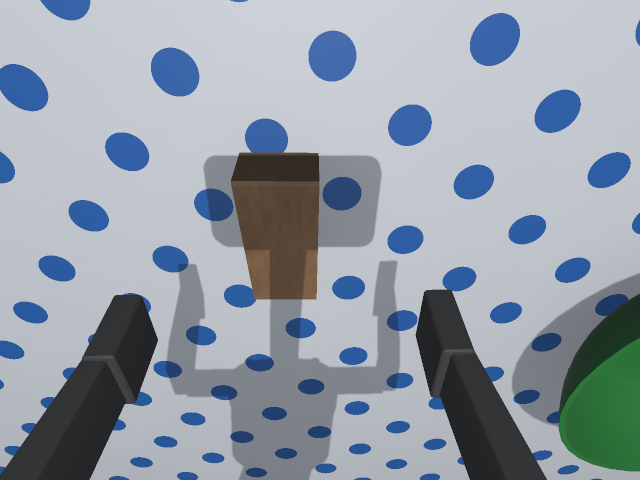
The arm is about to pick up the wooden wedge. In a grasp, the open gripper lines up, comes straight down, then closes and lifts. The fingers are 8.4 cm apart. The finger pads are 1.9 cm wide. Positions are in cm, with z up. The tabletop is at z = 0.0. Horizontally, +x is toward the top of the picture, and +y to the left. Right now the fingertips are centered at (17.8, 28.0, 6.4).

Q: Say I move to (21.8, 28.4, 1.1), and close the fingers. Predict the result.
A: The fingers miss it, and close on air.
